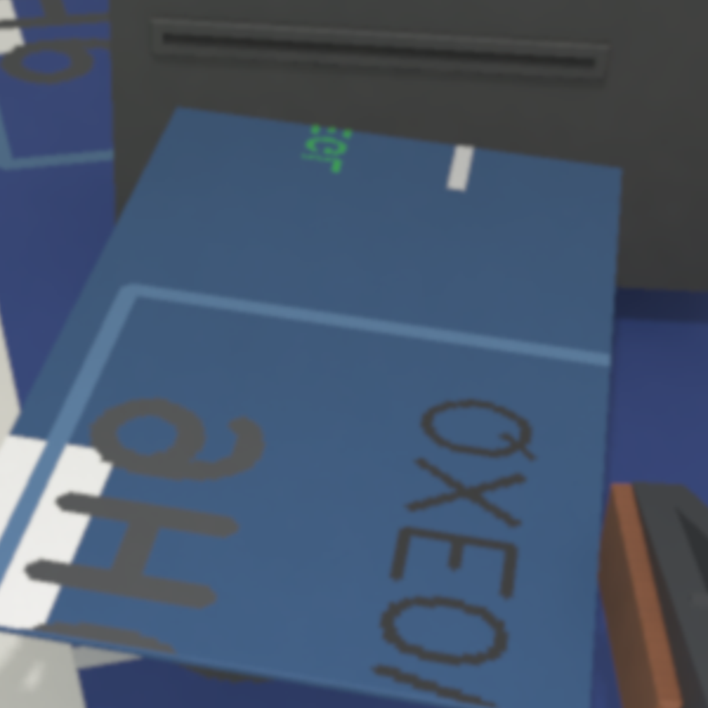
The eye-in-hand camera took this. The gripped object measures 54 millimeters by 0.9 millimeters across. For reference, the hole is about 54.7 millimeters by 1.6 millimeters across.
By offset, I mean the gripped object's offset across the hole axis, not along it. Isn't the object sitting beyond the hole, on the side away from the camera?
Yes

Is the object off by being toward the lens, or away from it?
Away from the lens, 4.3 mm.

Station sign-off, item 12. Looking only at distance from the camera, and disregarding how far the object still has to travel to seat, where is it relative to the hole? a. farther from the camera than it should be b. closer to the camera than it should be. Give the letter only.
a

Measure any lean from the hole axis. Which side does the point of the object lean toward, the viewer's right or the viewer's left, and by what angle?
The viewer's right, 9°

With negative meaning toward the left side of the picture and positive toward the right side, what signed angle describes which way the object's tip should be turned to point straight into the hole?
-9°

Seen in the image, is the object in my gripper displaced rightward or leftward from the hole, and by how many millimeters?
Rightward, 1.5 mm
